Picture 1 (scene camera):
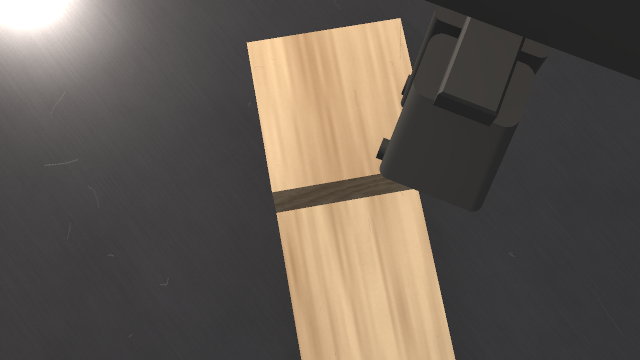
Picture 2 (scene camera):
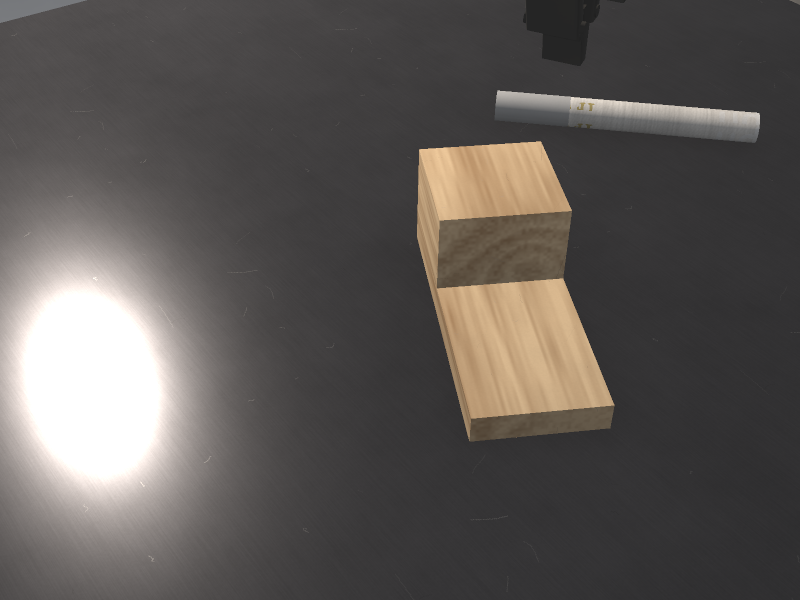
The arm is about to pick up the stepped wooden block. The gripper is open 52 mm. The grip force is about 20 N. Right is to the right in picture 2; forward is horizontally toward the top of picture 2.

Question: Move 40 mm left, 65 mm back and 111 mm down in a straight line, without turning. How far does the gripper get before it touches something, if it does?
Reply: About 93 mm
